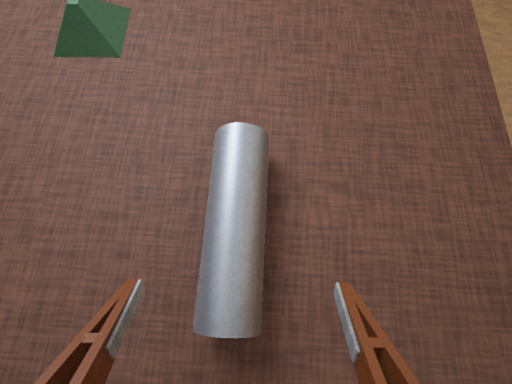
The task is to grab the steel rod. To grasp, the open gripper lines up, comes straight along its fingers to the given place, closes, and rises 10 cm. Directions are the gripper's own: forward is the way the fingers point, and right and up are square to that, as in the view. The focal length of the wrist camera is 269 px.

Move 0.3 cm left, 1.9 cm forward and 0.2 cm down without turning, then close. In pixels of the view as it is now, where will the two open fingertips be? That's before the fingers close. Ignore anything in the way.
[152, 256] and [318, 259]

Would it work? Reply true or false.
false
